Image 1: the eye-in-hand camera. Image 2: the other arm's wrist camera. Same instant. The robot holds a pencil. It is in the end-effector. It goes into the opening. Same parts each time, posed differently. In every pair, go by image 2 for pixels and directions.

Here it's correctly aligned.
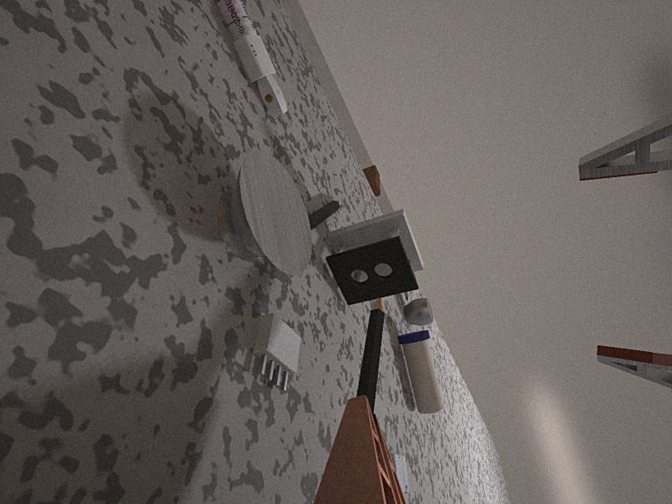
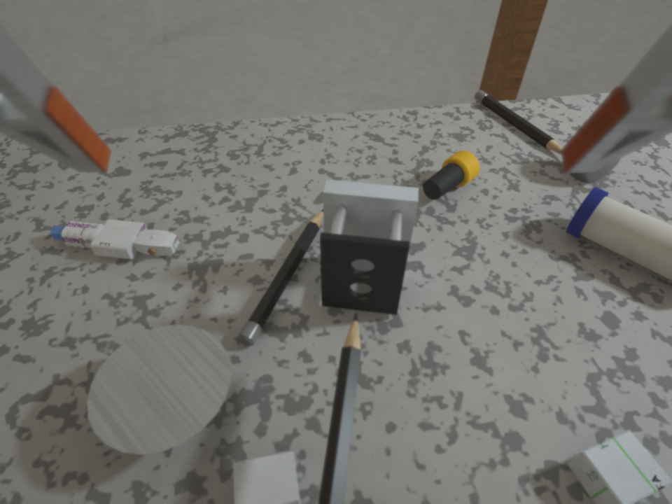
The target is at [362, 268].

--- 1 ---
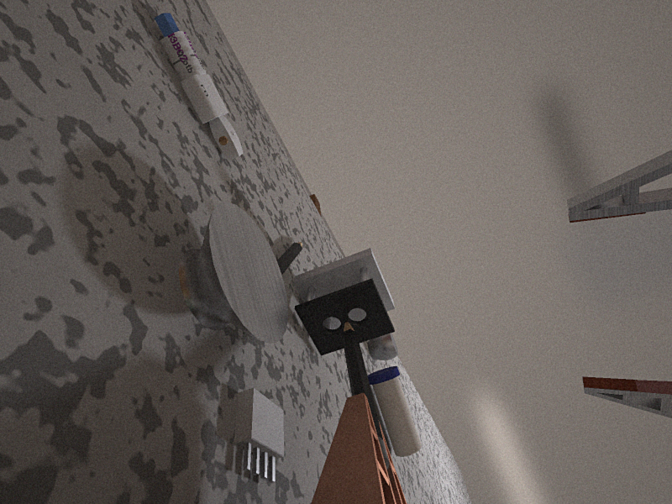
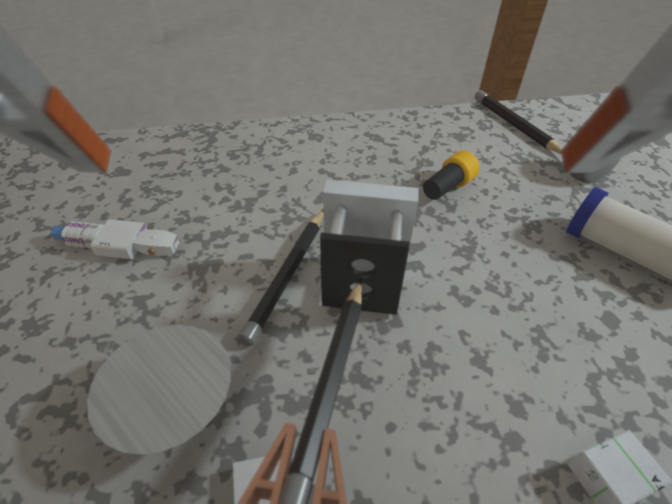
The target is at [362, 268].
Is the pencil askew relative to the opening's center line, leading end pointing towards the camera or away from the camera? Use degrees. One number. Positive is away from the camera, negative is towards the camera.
7
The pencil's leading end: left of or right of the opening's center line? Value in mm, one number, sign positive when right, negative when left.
-0.1
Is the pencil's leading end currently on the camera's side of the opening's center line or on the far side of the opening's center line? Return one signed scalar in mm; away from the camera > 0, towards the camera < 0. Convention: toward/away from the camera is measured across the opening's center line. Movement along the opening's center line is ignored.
6.4

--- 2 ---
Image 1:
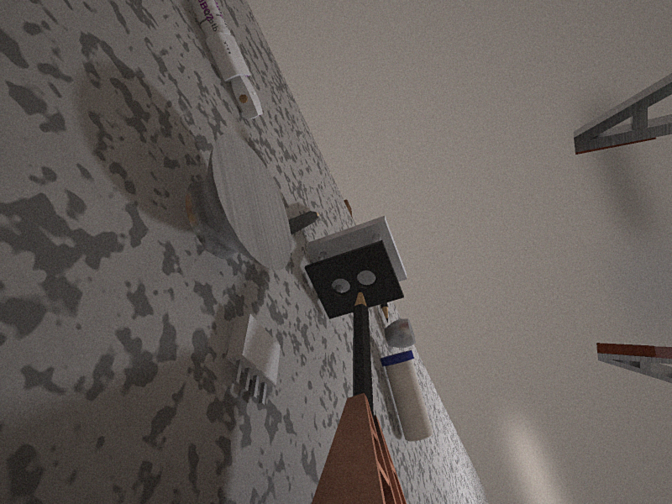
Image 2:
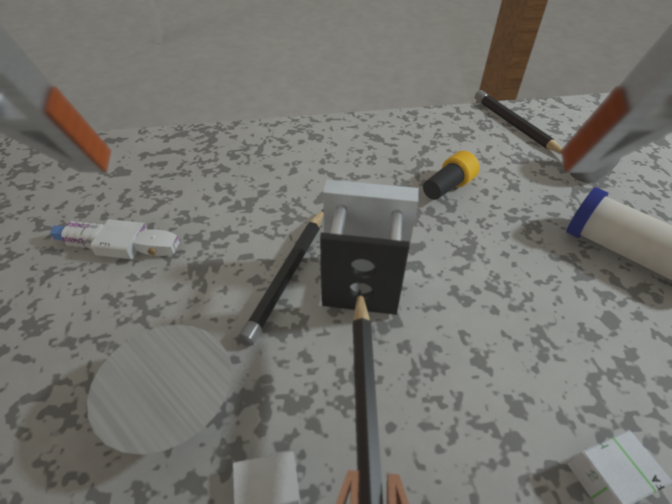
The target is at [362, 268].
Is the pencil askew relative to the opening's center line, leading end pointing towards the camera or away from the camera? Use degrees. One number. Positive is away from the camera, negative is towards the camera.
1
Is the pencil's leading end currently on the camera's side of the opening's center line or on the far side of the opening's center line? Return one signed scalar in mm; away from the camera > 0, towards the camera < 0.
3.1
